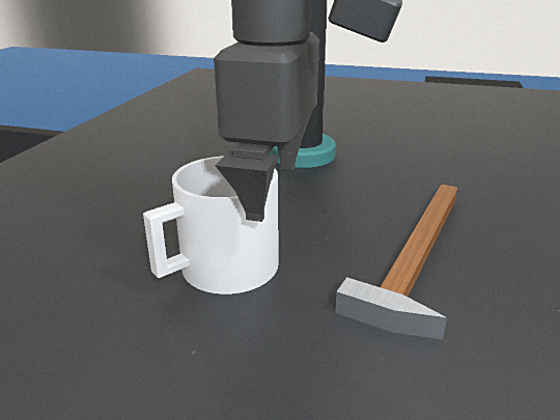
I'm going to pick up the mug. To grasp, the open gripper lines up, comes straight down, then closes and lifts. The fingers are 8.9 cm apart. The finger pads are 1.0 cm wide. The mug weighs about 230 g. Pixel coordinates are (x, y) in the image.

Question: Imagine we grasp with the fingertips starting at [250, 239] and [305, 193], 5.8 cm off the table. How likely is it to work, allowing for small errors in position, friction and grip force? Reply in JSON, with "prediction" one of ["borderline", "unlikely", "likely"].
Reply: {"prediction": "unlikely"}
